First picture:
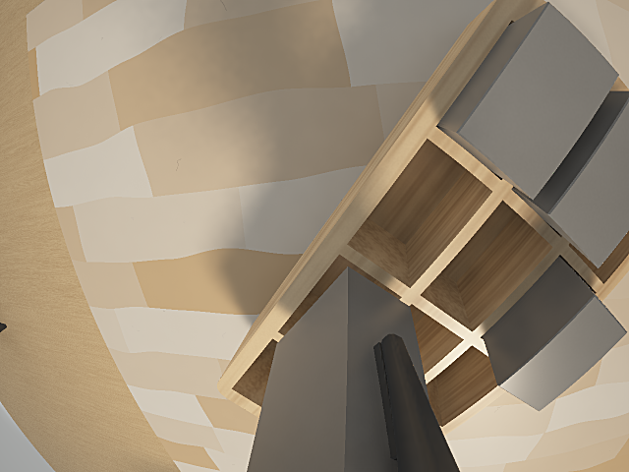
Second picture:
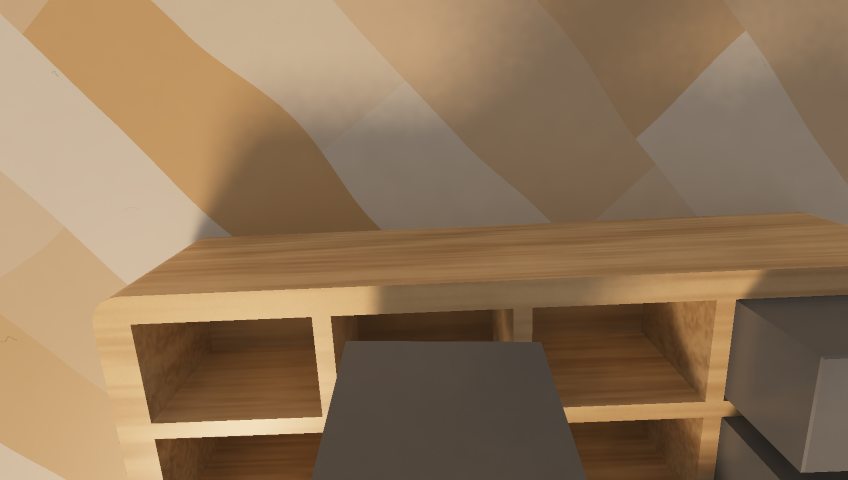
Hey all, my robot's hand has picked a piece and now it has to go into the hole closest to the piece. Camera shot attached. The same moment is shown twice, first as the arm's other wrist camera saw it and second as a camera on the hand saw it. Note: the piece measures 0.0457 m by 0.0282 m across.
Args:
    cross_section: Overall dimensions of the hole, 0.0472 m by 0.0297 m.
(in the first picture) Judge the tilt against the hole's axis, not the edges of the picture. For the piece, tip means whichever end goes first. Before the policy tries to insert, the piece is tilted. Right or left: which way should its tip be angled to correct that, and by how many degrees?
Right, 7 degrees
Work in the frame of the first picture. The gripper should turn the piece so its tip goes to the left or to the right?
So the tip goes to the right.
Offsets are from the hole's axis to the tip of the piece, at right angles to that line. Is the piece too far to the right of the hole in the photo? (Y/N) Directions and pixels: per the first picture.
Y
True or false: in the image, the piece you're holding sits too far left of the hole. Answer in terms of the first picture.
False
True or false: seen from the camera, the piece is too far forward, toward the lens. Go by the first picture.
True
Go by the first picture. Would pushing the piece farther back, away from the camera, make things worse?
No
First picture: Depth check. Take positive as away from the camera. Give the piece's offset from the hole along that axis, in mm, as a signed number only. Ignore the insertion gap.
-3.7
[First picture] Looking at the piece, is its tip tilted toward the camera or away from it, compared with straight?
toward
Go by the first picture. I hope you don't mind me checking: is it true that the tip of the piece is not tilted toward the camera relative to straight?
No
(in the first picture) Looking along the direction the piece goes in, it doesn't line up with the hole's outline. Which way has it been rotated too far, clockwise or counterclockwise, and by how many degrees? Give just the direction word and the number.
clockwise 3
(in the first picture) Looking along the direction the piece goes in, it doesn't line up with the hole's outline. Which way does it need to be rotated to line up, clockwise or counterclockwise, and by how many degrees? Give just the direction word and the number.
counterclockwise 3
